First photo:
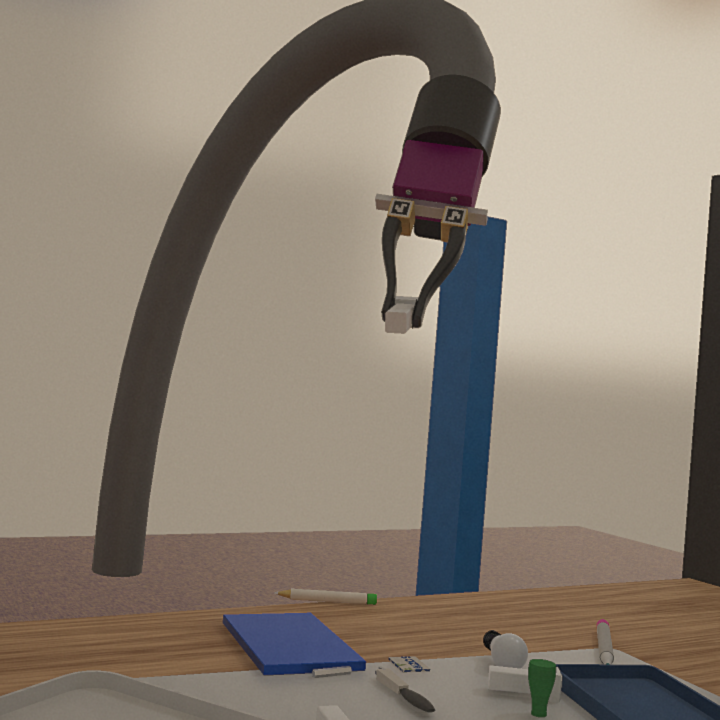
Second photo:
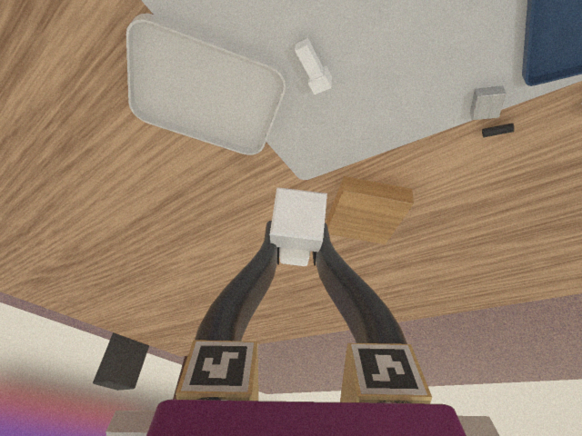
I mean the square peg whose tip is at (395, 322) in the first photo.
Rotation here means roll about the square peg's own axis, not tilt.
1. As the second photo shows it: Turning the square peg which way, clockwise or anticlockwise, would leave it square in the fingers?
Anticlockwise
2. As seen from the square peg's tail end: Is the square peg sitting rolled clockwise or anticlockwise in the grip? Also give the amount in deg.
6.0° clockwise
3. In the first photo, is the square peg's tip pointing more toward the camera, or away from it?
Toward
